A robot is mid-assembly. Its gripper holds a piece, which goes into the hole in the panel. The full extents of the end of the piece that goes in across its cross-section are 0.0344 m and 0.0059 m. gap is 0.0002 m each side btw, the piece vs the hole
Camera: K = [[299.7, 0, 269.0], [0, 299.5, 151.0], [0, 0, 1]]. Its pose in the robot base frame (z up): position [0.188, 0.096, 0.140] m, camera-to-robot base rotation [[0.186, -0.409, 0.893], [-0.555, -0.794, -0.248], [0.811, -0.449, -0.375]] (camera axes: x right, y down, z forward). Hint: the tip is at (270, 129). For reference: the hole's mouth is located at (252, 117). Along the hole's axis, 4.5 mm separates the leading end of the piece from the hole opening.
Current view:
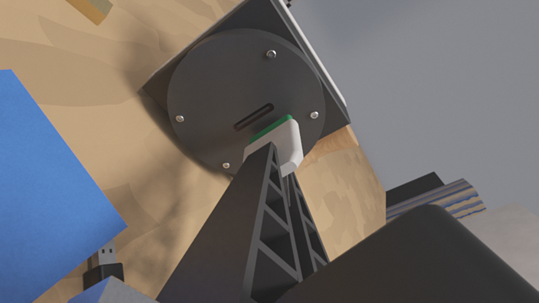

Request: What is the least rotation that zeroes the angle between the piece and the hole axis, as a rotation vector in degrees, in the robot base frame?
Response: [1, -3, 0]

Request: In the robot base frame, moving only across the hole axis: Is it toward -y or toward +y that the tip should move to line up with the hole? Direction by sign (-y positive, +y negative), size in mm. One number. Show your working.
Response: Move to the right ≈ -13.3 mm, along [0.16, -0.67, 0.73]
Move further from the camera ≈ -4.5 mm, along [0.17, -0.71, -0.69]
y: -13.3 × -0.67 + -4.5 × -0.71 = 12.1 mm
=> -12.1

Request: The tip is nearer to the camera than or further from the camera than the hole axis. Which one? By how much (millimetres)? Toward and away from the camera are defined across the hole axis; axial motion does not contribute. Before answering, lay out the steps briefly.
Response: Tip at (270, 129), hole at (252, 117)
Gap along the axis ≈ 4.5 mm
Pushed straight in, it lands at (270, 126)
Its miss has a component of 5.6 px further from the camera
Scale that way ≈ 1.25 px/mm
Offset = 5.6 / 1.25 = 4.5 mm
=> 4.5 mm further

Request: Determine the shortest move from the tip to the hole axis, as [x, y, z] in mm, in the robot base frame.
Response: [-3.0, 12.0, -6.6]
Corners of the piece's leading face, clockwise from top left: (248, 139), (288, 113), (293, 119), (253, 145)
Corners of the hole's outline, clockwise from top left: (230, 126), (270, 101), (275, 108), (235, 133)
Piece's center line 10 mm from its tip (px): (270, 137)
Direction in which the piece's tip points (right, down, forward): [0.00, -0.56, 0.83]
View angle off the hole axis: 30 degrees
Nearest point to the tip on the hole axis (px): (251, 121)
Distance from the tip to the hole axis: 14.0 mm
